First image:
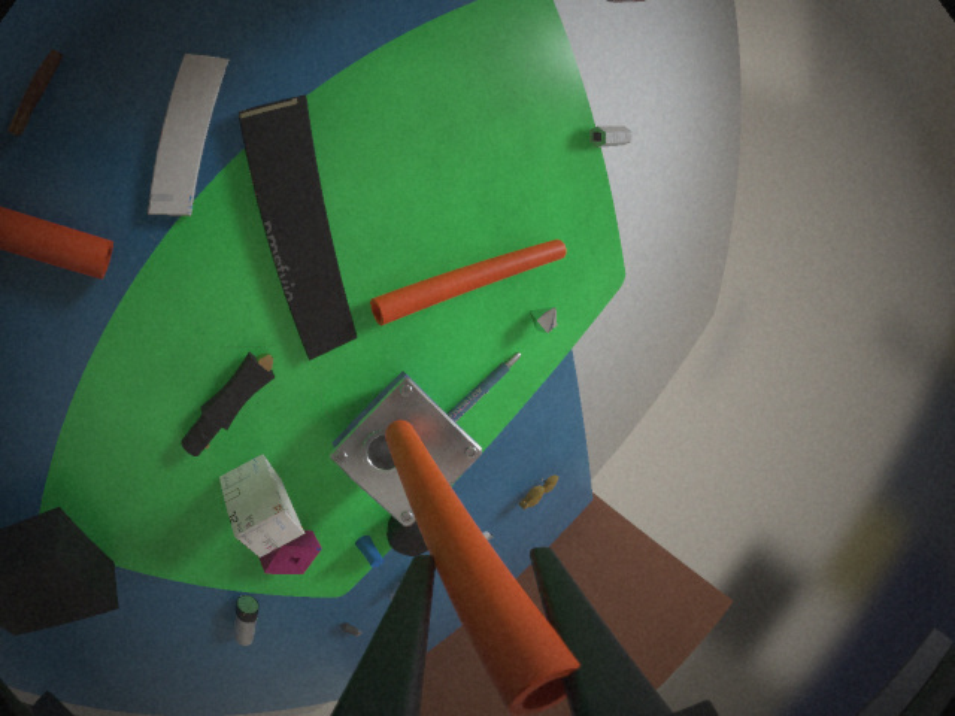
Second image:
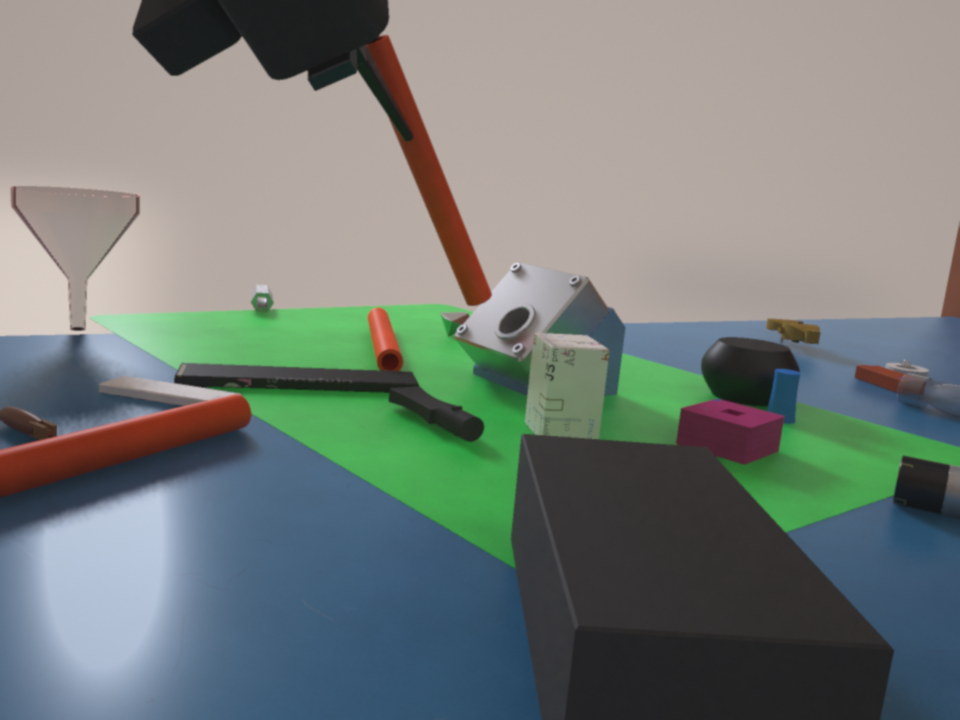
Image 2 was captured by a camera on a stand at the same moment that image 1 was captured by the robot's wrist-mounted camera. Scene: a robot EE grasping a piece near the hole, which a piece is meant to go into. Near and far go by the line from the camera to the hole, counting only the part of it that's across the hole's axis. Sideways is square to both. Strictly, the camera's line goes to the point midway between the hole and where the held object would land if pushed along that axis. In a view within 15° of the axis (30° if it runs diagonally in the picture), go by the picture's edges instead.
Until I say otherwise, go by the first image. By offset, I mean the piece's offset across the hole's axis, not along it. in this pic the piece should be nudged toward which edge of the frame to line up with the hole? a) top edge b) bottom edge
b

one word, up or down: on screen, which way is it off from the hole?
up

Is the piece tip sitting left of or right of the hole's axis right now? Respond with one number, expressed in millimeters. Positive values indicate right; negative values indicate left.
8

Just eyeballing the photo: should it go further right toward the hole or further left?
It should go further left.

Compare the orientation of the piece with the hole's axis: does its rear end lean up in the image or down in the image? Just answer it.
down
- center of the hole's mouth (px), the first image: [384, 453]
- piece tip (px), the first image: [399, 434]
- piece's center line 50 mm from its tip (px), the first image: [423, 482]
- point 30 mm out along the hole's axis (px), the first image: [379, 467]
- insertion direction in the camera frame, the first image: [-0.18, 0.07, 0.98]
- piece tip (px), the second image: [479, 298]
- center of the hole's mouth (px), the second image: [513, 320]
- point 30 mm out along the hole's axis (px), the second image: [482, 278]
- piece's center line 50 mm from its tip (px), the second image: [442, 209]
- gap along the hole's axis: 15 mm
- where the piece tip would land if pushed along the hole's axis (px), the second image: [494, 318]
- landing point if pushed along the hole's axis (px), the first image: [400, 430]
